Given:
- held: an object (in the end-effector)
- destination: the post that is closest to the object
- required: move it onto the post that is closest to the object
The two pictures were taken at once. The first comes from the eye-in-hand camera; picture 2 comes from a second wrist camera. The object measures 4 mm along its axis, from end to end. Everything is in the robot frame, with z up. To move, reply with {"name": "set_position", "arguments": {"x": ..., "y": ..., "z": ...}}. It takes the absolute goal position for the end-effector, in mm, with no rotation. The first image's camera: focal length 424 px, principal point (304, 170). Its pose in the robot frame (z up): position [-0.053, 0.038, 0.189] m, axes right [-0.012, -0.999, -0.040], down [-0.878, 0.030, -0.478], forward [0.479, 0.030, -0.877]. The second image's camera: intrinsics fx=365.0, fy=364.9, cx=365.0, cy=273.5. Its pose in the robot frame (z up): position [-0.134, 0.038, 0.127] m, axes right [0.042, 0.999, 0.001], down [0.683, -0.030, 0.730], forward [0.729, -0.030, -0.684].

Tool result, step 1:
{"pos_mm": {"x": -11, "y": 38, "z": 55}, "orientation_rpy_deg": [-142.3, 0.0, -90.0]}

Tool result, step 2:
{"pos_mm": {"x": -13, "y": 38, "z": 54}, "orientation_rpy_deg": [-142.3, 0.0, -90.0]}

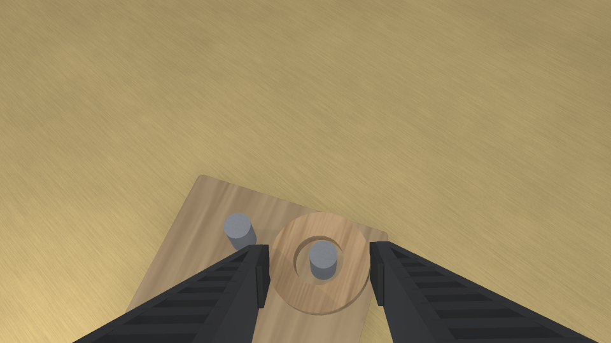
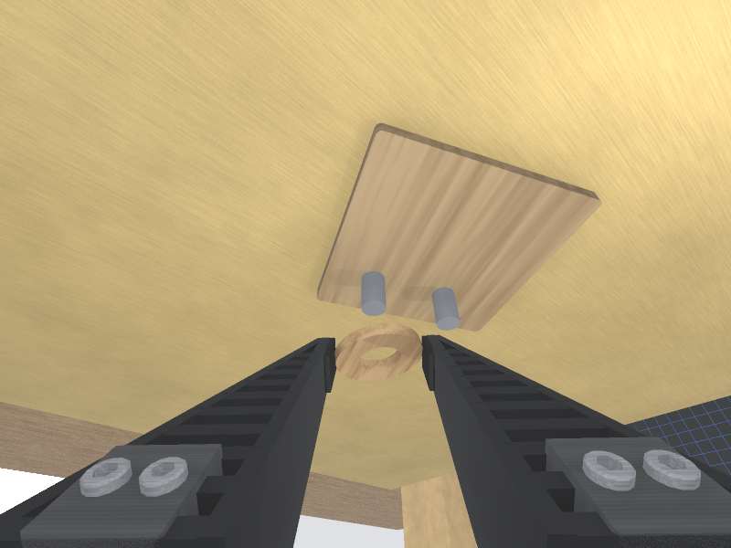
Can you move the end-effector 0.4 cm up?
{"name": "set_position", "arguments": {"x": -13, "y": 38, "z": 58}}
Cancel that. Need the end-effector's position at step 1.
{"x": -11, "y": 38, "z": 55}
